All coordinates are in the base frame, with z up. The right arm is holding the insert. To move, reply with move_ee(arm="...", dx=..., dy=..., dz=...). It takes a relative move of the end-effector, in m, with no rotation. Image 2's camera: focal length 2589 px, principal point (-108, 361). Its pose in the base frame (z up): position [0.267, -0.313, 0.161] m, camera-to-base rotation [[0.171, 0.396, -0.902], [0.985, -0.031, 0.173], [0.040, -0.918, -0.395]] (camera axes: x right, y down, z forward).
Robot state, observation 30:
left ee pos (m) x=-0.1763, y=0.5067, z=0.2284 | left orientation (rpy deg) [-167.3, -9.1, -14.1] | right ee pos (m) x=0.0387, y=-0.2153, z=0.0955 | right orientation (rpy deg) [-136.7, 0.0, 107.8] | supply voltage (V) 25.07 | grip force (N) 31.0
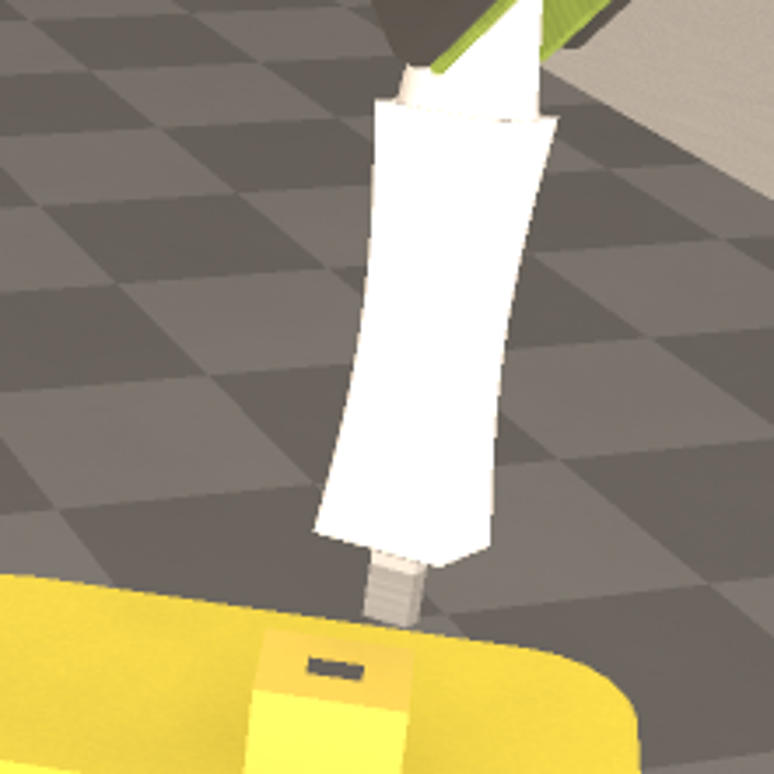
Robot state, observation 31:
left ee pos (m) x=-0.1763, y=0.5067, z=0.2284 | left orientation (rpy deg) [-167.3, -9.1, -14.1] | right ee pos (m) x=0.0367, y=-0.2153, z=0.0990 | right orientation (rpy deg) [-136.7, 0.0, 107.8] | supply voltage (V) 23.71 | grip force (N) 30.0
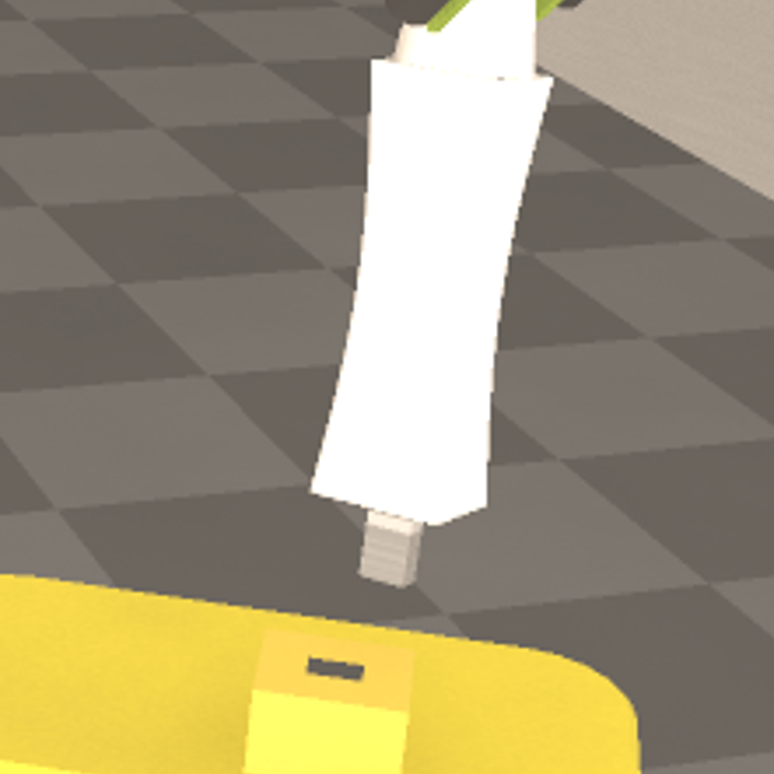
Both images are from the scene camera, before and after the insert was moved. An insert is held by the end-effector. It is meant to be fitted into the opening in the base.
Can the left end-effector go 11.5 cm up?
move_ee(arm="left", dx=0.0000, dy=0.0000, dz=0.1150)
